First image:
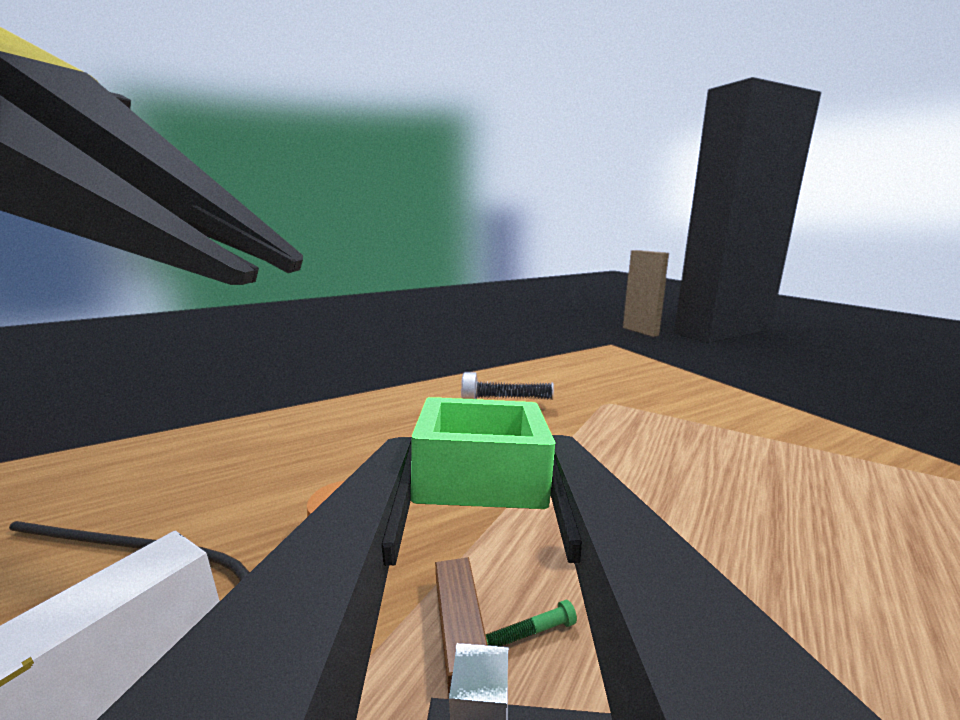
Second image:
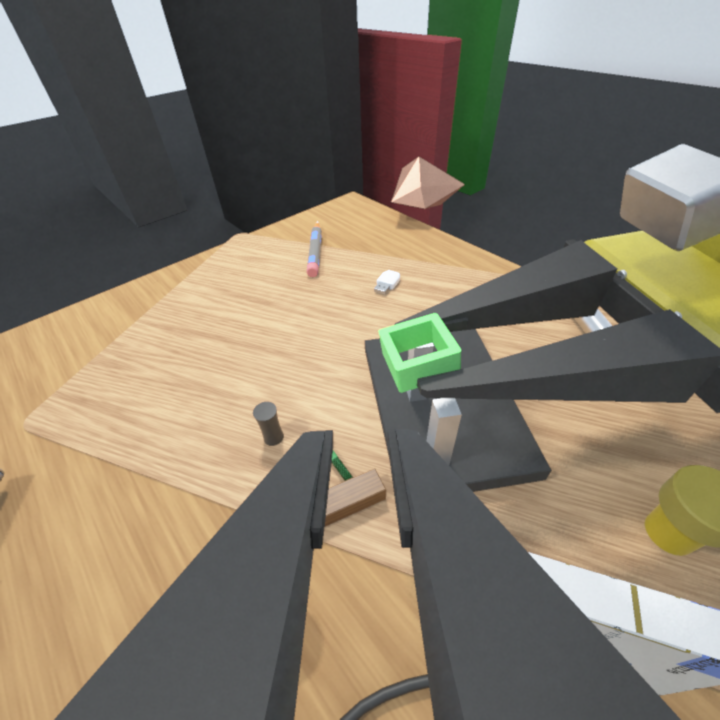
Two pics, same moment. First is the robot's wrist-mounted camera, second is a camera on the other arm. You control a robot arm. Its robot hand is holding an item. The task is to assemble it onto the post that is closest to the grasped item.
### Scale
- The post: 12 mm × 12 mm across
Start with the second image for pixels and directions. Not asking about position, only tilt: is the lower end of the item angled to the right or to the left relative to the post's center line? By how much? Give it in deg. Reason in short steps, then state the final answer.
Lower end at (419,362)
10 mm back along its center line: (418,346)
If it were straight, that would be at (421,346)
The difference has a component of 3.4 px to the left
At about 2.32 px/mm, that's 3.4 / 2.32 = 1.5 mm
Its tail end leans asin(1.5 / 10) = 9° that way, so its lower end points to the right
So: Right, 9°
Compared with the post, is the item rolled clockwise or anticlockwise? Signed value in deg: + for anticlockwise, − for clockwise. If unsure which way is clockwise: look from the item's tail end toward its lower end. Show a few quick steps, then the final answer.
Across its lower end, its midline runs from (390,371) to (449,353)
Matched to the post, that would run from (389,369) to (450,355)
So it's rolled about 5° anticlockwise
So: 5
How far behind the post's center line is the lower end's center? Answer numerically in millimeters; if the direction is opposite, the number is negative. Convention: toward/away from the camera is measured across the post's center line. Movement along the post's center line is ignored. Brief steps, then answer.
The second image: lower end at (419,362), post at (446,407)
The first image: lower end at (479,474), post at (480,671)
Let g be the gap along the axis, d the offset away from the second image's camera, and s the offset to the right in the second image
s ≈ -15.8 mm
In the second image it looks 17.0 mm out along the axis: 0.62 g + 0.78 d + 0.05 s = 17.0
In the first image it looks 36.5 mm out along the axis: 0.58 g - 0.39 d - 0.72 s = 36.5
Solving: g = 38.2 mm, d = -7.6 mm
So: -7.6
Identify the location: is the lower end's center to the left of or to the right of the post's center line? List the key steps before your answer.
Lower end at (419,362), post at (446,407)
Gap along the axis ≈ 38.4 mm
Pushed straight on, it lands at (414,413)
Its miss has a component of 30.8 px to the left
Scale that way ≈ 1.94 px/mm
Offset = 30.8 / 1.94 = 15.9 mm
So: Left
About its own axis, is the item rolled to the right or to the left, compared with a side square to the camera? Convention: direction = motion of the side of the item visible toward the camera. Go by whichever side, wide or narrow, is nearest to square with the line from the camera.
Right
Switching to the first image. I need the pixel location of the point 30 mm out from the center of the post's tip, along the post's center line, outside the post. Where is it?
(478,563)
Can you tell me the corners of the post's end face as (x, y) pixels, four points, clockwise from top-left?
(457,643), (508,647), (506,703), (449,698)
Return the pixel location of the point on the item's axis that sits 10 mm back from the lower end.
(481,433)
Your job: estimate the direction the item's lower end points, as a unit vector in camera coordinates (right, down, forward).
[-0.05, 0.98, 0.20]
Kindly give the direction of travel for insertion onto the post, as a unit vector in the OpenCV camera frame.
[0.01, 0.95, 0.32]
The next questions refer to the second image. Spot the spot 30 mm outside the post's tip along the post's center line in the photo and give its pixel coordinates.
(454,368)
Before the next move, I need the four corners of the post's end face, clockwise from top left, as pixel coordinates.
(432,399), (454,396), (461,414), (439,417)
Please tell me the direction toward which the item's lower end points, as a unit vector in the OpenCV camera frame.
[0.18, 0.71, 0.68]
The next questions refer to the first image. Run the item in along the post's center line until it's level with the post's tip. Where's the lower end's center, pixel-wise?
(481,602)
